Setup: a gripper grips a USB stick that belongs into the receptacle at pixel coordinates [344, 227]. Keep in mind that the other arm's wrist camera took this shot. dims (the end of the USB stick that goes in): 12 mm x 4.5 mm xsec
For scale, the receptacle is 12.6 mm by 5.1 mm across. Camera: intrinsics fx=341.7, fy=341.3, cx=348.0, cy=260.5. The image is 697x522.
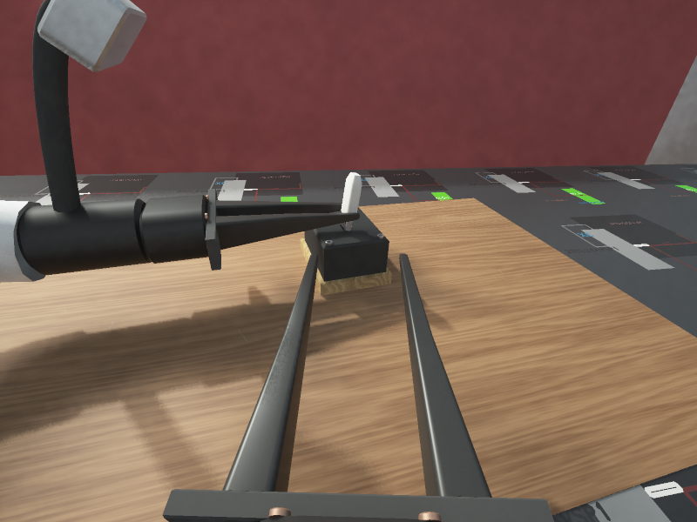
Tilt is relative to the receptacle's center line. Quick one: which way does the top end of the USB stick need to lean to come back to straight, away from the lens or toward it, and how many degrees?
Toward the lens, 7.1°
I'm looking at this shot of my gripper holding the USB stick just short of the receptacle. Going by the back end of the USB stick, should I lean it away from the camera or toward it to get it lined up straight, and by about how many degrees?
Toward the camera, 7.1°
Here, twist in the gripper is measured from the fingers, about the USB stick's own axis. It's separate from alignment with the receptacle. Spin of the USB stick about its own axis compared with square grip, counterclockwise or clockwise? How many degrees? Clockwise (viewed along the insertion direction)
Hard to tell from this view: probably between 10.0° clockwise and 22.0° counterclockwise. A closer look or another angle would help.
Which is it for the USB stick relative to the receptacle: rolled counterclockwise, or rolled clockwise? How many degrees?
Can't tell exactly from this view: somewhere between 12.0° clockwise and 20.0° counterclockwise. I'd look again from closer, or from another side.
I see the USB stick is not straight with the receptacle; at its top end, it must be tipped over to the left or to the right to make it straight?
It must be tipped to the left.
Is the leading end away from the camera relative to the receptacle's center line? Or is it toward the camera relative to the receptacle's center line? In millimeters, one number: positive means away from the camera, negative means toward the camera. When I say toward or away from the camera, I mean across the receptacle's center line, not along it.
-6.7
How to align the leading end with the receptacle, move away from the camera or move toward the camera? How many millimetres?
6.7 mm away
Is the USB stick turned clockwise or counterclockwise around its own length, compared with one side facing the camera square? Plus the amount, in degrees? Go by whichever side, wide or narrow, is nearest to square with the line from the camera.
Hard to tell from this view: probably between 8.0° counterclockwise and 40.0° counterclockwise. A closer look or another angle would help.
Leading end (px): (346, 228)
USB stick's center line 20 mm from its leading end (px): (350, 204)
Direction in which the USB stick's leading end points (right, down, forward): [-0.16, 0.90, 0.40]
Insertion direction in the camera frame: [-0.03, 0.86, 0.52]
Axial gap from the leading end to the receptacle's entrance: 2.5 mm
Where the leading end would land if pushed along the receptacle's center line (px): (345, 231)
